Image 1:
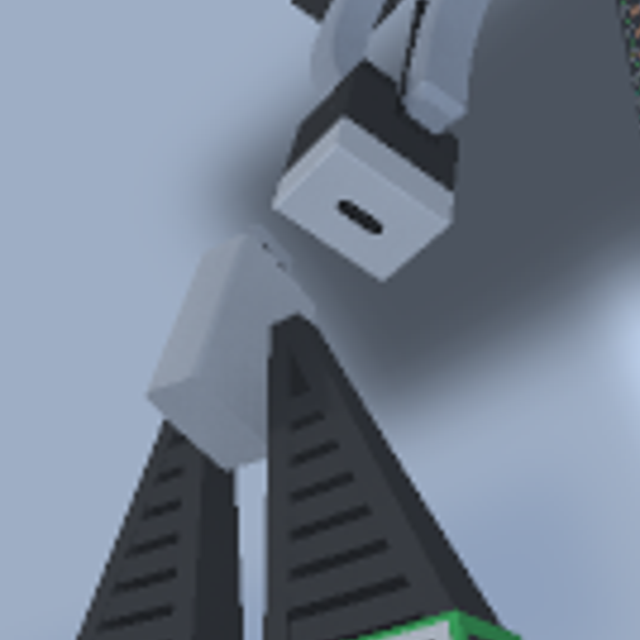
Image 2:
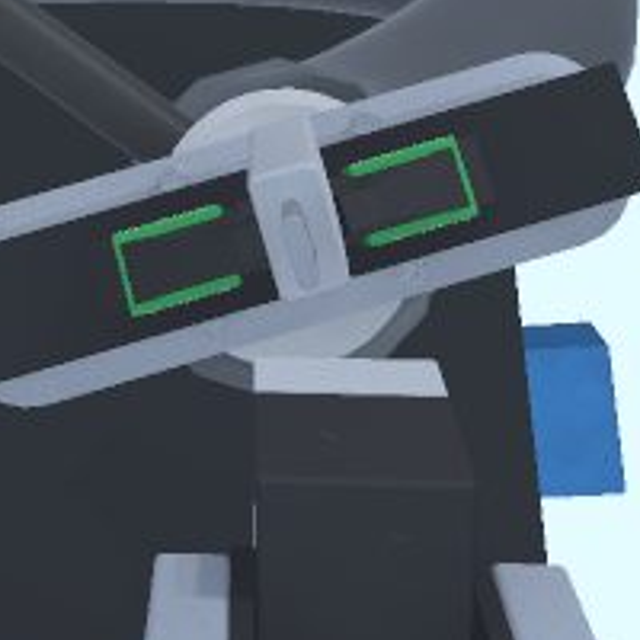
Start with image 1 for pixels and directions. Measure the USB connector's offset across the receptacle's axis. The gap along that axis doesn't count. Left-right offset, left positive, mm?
11 mm

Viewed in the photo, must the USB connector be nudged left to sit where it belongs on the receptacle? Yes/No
No

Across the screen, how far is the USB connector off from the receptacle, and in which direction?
11 mm to the left

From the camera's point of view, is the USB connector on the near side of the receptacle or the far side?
The near side.

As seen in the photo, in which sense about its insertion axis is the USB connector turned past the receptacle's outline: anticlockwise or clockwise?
clockwise
